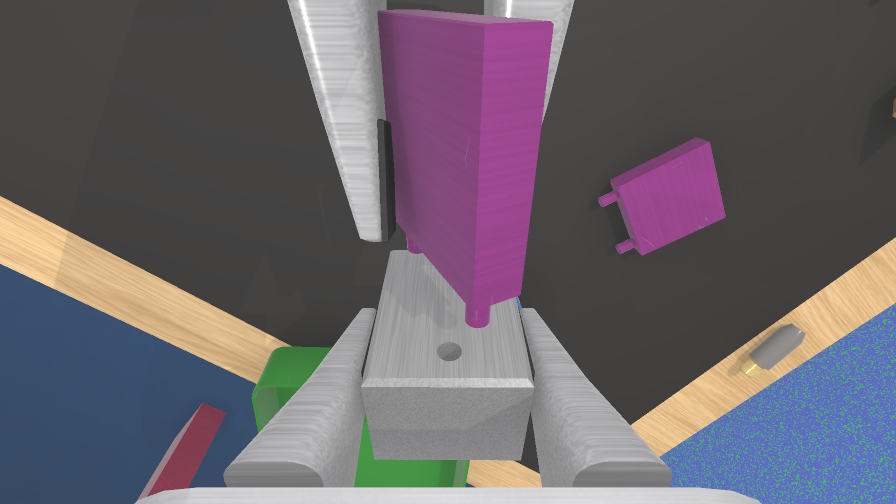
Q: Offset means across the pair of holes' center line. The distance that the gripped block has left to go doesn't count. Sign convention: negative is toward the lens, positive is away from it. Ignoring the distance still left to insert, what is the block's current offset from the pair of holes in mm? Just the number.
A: -1.8
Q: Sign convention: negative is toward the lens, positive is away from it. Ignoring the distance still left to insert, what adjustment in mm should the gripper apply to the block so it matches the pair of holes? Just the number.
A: 1.8
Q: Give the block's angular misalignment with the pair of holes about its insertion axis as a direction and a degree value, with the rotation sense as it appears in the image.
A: anticlockwise 27.5 deg
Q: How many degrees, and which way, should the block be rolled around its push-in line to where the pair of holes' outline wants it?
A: 27.5° clockwise.
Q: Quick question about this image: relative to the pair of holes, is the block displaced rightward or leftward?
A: It's displaced leftward.
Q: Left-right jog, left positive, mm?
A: -1.8 mm
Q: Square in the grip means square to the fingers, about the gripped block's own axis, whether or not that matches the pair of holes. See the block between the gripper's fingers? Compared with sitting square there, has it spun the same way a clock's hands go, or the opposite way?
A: It has spun the opposite way to a clock's hands, by 27.5°.
